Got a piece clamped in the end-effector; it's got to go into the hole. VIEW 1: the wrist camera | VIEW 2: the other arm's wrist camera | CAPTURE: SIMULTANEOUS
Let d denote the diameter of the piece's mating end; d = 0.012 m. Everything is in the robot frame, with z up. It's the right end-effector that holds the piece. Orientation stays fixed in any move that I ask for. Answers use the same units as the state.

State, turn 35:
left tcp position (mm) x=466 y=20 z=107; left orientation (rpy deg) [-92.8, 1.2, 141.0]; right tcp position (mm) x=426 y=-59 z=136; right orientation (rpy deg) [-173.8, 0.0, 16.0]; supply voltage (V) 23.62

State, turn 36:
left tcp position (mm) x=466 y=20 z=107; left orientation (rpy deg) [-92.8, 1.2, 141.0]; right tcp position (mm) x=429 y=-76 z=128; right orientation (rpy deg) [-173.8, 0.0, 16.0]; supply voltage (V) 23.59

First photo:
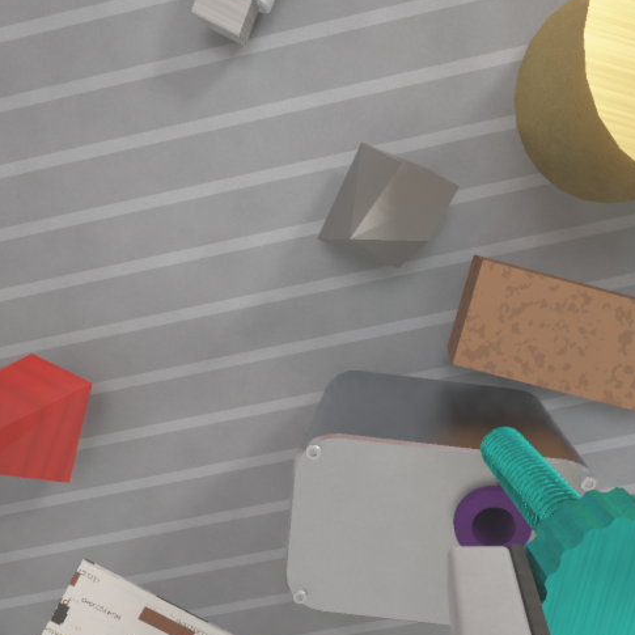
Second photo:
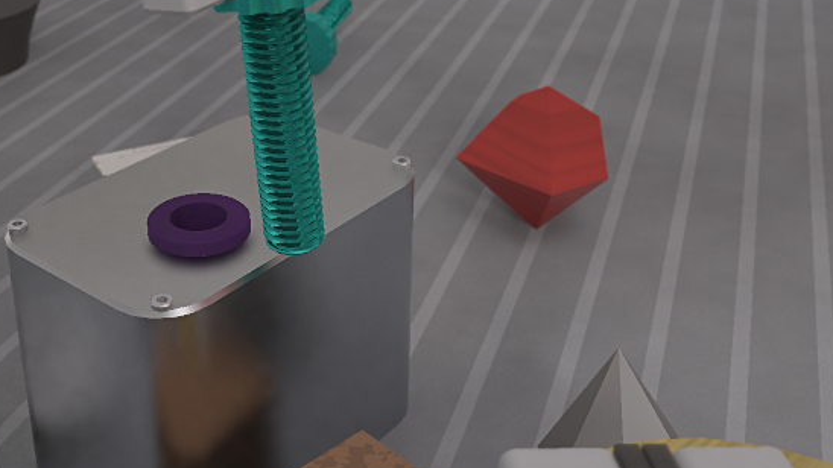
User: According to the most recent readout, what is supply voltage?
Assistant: 23.59 V

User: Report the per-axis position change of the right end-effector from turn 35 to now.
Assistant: x=3 y=-17 z=-8
